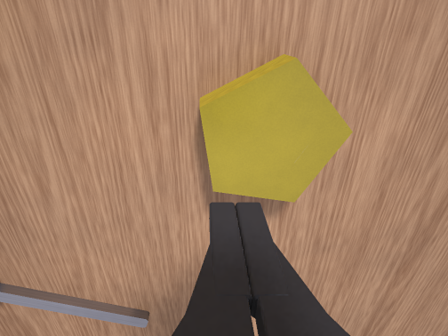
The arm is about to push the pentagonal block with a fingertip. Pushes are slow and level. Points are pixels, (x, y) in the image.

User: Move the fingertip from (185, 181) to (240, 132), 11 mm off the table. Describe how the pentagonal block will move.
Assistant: It slides, and turns clockwise by about 10° (seen from above).
